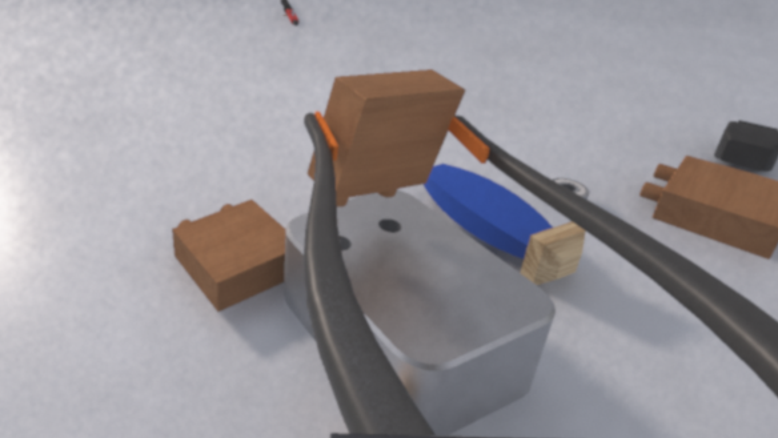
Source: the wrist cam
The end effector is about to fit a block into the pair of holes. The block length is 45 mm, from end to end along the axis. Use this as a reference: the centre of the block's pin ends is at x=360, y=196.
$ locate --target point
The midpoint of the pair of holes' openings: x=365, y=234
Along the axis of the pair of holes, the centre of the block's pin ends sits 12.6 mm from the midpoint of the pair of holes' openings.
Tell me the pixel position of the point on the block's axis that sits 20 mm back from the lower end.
x=377, y=149

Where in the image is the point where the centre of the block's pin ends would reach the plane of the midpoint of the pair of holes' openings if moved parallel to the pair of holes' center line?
x=357, y=225

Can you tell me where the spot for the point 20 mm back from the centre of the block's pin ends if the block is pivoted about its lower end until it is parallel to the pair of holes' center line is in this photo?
x=365, y=147

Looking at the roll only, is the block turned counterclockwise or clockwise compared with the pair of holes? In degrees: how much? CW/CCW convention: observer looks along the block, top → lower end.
1° counterclockwise

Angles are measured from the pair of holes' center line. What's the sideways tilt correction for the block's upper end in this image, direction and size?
Left, 11°

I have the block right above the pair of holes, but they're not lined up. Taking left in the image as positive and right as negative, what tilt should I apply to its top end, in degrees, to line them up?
11°

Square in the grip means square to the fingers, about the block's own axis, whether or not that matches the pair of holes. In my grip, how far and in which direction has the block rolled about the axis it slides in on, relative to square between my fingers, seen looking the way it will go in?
24° counterclockwise

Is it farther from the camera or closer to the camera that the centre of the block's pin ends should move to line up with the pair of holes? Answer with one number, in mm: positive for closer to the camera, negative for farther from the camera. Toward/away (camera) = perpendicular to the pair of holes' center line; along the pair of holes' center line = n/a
4.3

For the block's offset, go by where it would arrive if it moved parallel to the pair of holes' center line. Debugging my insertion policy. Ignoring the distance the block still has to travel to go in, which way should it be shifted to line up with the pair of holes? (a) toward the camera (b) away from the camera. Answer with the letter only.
a

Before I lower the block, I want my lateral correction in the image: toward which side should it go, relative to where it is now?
The right.
